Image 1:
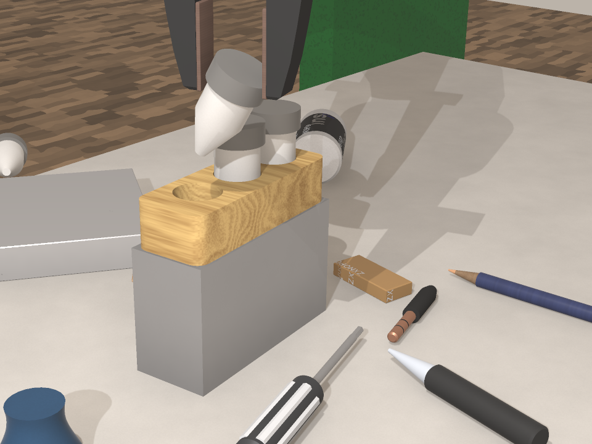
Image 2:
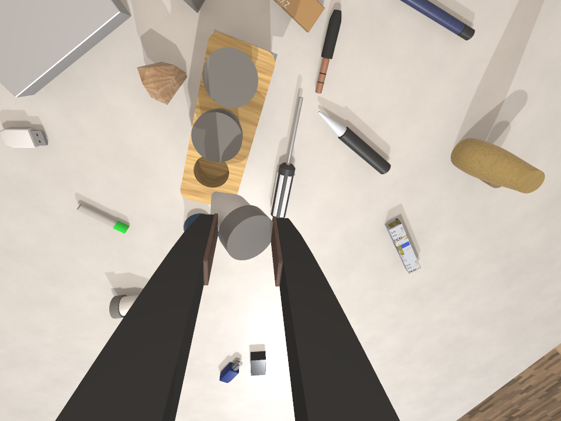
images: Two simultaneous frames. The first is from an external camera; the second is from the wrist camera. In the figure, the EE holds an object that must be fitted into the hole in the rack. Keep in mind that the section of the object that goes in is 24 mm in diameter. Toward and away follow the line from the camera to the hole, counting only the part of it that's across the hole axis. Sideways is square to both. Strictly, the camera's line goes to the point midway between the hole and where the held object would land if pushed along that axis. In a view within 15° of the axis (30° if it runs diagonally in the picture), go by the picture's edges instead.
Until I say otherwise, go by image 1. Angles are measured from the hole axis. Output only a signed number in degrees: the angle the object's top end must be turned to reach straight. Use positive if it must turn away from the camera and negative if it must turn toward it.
16.6
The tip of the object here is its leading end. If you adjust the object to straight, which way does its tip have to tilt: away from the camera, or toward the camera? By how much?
Toward the camera, 16.6 degrees
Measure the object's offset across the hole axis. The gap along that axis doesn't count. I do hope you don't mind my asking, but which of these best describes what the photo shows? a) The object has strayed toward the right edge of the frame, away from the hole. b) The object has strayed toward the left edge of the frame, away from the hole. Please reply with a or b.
a
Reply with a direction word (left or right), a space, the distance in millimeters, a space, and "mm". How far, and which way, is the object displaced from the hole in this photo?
right 1.8 mm
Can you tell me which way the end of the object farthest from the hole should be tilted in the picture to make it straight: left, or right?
Left
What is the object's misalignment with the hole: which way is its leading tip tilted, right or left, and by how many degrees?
Left, 24.0 degrees
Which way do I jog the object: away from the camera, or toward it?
away
